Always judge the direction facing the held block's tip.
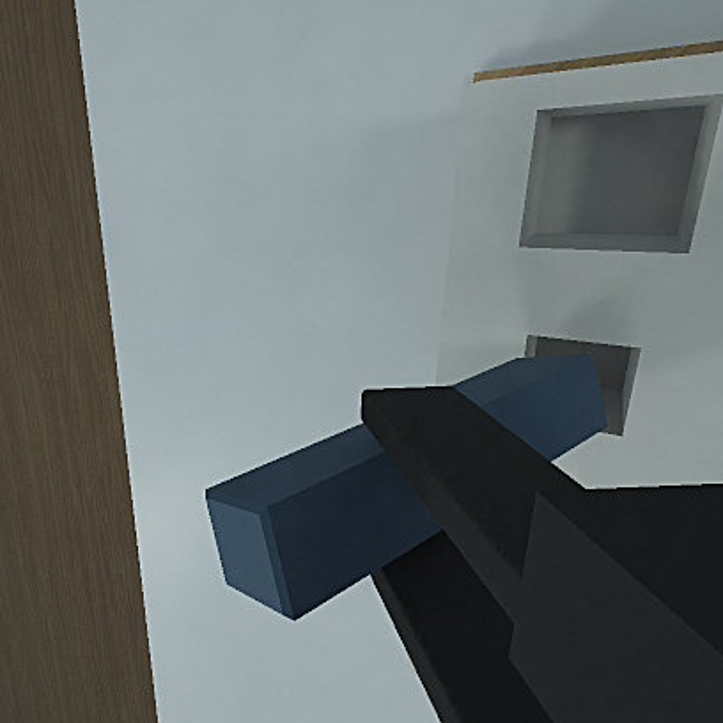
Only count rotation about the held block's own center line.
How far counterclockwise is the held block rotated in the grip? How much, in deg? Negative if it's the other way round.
-19

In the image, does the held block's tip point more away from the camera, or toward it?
away
